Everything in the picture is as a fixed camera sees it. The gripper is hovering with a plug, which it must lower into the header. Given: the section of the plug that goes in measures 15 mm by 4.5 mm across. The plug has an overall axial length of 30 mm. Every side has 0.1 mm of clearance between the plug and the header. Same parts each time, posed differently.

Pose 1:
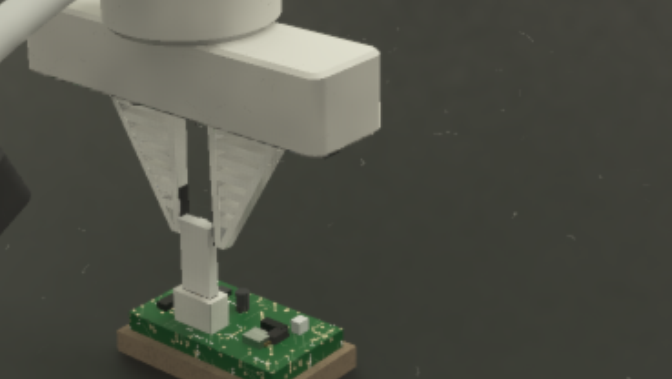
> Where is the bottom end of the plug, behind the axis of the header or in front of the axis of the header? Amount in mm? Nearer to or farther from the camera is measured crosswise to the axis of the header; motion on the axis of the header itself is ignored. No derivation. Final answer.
0.0 mm

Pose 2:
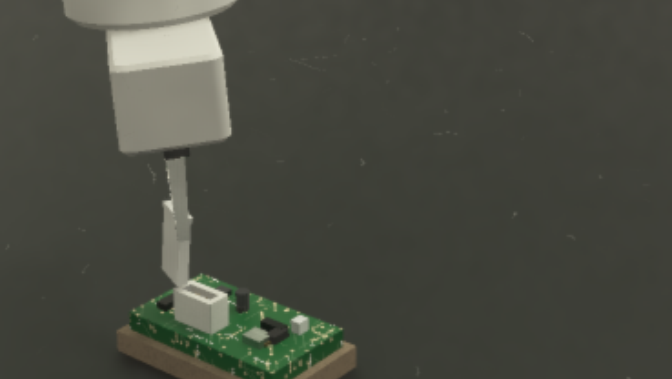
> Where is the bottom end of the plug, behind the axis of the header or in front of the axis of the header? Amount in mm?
Behind, 10.0 mm

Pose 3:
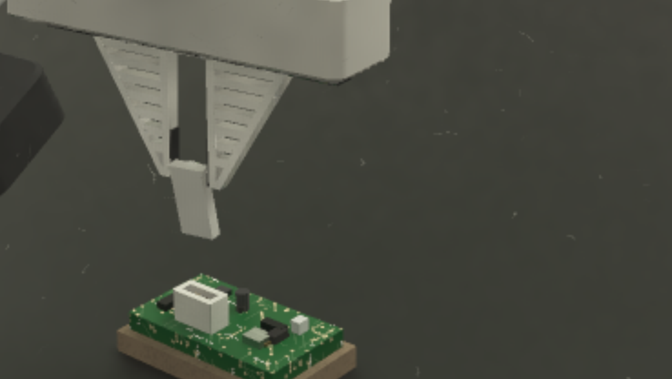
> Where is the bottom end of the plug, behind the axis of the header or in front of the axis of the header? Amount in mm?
In front, 1.2 mm
